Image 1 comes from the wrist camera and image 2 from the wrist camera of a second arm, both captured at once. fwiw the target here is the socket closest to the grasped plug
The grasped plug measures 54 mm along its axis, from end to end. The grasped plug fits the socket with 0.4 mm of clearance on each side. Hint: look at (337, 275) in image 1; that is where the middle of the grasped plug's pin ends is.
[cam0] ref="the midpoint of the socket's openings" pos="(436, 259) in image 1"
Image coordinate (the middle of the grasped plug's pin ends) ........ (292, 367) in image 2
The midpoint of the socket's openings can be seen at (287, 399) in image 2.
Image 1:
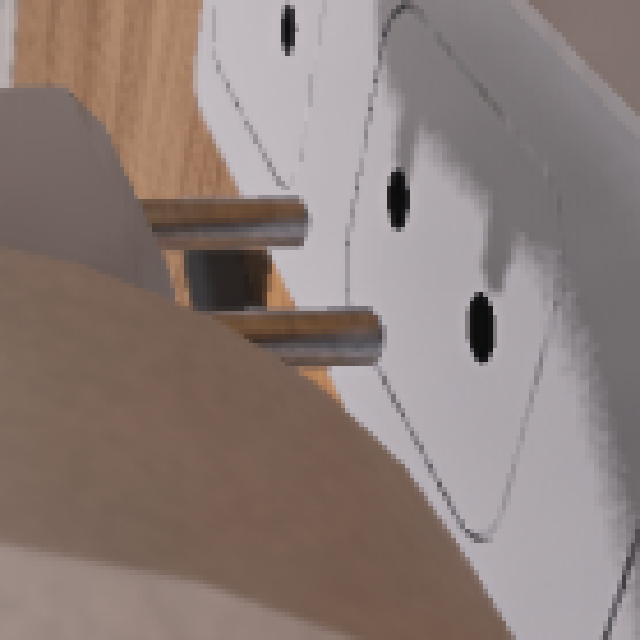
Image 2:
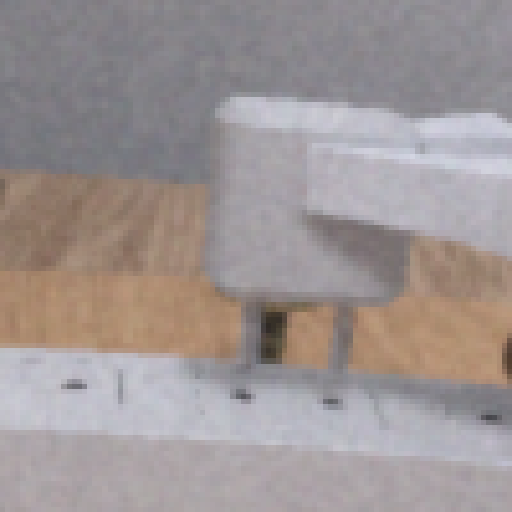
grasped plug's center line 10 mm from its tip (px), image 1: (209, 278)
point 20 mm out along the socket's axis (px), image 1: (178, 267)
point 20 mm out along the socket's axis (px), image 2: (298, 308)
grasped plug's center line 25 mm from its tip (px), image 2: (306, 250)
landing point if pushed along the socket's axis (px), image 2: (288, 401)
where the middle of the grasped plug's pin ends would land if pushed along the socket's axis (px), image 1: (434, 272)

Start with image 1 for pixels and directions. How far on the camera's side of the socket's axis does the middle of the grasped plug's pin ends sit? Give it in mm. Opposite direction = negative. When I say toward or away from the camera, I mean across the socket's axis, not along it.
-1

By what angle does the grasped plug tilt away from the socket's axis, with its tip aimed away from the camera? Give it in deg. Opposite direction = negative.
0

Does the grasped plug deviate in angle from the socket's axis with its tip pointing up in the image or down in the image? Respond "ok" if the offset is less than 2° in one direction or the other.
ok

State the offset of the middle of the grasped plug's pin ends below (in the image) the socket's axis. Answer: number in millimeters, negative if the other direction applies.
+1

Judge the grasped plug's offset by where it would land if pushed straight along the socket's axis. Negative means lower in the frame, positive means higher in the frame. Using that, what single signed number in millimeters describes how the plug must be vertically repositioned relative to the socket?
+1 mm
